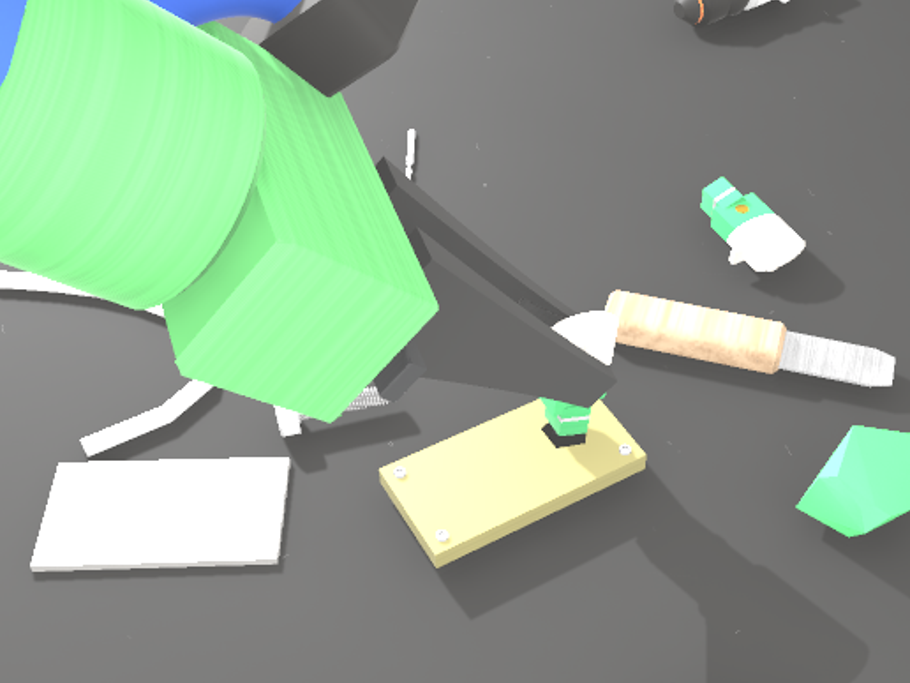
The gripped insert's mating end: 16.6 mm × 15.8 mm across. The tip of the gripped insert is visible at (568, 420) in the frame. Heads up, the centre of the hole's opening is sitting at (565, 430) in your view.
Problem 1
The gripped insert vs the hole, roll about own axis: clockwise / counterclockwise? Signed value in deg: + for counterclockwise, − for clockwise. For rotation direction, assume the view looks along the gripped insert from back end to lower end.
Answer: -1
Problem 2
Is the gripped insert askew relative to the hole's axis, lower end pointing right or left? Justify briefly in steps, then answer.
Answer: Lower end at (568, 420)
30 mm back along its center line: (576, 363)
If it were straight, that would be at (570, 362)
The difference has a component of 6.3 px right
At about 2.95 px/mm, that's 6.3 / 2.95 = 2.1 mm
Its back end leans asin(2.1 / 30) = 4° that way, so its lower end points left
Final answer: Left
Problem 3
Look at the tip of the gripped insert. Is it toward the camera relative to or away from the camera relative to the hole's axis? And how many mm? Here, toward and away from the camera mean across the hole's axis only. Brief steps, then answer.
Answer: Lower end at (568, 420), hole at (565, 430)
Gap along the axis ≈ 4.8 mm
Pushed straight in, it lands at (568, 429)
Its miss has a component of 1.6 px away from the camera
Scale that way ≈ 2.11 px/mm
Offset = 1.6 / 2.11 = 0.8 mm
Final answer: 0.8 mm away
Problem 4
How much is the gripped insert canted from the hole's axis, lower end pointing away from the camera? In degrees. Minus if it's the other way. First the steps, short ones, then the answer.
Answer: If it were straight, the gripped insert would be seen about 41° from end-on
It's seen about 40° from end-on
Its back end leans 41 - 40 = 1° toward the camera, so its lower end points away from the camera
Final answer: 1
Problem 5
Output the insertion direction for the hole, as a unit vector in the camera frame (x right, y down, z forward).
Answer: [-0.04, 0.66, 0.75]
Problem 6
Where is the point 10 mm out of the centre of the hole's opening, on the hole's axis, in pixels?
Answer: (566, 412)
